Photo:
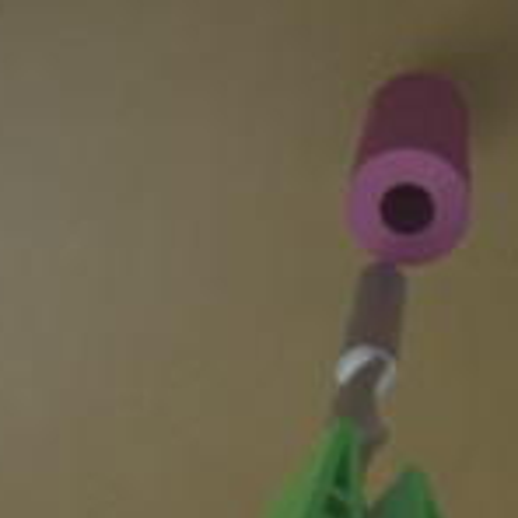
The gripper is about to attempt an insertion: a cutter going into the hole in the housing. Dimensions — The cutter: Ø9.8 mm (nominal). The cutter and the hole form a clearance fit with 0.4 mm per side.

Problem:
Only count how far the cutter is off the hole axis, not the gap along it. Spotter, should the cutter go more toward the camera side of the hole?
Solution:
Yes
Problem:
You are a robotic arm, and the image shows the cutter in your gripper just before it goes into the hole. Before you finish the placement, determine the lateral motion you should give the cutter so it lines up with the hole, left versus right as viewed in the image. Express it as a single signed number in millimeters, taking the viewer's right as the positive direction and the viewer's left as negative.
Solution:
+2.8 mm
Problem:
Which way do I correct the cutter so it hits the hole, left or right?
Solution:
right
